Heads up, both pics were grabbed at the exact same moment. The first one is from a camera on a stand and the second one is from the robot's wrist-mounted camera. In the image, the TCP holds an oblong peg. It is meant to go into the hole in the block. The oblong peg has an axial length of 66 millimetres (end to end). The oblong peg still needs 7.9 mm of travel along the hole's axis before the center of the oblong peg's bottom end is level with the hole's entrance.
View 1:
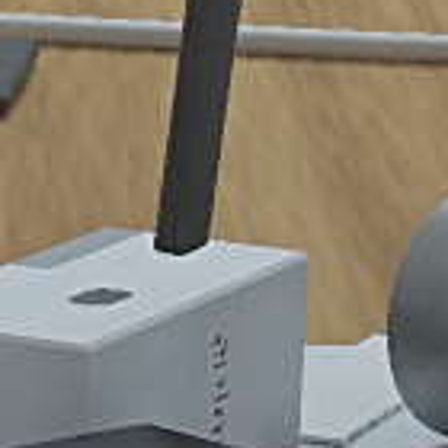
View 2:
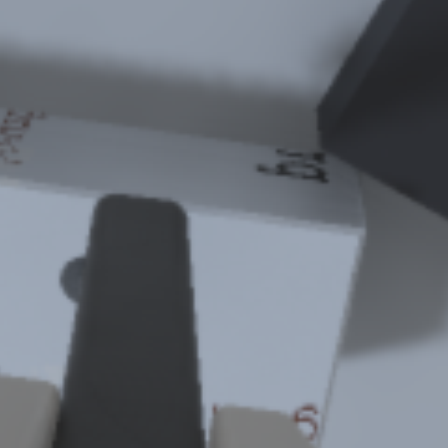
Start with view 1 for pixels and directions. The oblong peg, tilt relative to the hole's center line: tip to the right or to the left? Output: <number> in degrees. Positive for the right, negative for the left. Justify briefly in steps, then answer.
Tip at x=180, y=245
20 mm back along its center line: x=203, y=78
If it were straight, that would be at x=189, y=73
The difference has a component of 13.9 px to the right
At about 8.79 px/mm, that's 13.9 / 8.79 = 1.6 mm
Its back end leans asin(1.6 / 20) = 5° that way, so its tip points to the left
So: -5

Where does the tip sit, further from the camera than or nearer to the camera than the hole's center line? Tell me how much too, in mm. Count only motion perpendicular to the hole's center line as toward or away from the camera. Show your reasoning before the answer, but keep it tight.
View 1: tip at x=180, y=245, hole at x=100, y=297
View 2: tip at x=140, y=218, hole at x=109, y=284
Let g be the gap along the axis, d the offset away from view 1's camera, and s the offset to the right in view 1
s ≈ 8.9 mm
In view 1 it looks 6.4 mm out along the axis: 0.98 g + 0.2 d = 6.4
In view 2 it looks 1.3 mm across the axis (right is positive): -0.87 d - 0.5 s = 1.3
Solving: g = 7.9 mm, d = -6.6 mm
So: 6.6 mm nearer

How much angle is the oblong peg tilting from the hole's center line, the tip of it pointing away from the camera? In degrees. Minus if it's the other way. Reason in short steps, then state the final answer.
If it were straight, the oblong peg would be seen about 79° from end-on
It's seen about 74° from end-on
Its back end leans 79 - 74 = 5° nearer to the camera, so its tip points further from the camera
So: 5

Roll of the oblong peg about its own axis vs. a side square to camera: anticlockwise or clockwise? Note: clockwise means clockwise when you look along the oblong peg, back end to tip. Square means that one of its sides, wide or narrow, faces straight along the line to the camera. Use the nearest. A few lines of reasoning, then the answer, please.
Across its tip, its midline runs from x=163, y=240 to x=198, y=249
Square to the camera, that would run from x=161, y=242 to x=199, y=247
So it's rolled about 21° clockwise
So: clockwise
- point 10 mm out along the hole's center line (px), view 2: x=100, y=322
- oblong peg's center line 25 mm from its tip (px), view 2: x=136, y=294
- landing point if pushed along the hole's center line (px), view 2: x=146, y=192
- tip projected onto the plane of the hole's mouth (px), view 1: x=177, y=312

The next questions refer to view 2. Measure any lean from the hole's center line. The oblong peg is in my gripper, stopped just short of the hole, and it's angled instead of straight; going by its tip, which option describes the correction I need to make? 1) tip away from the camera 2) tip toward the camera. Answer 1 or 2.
2
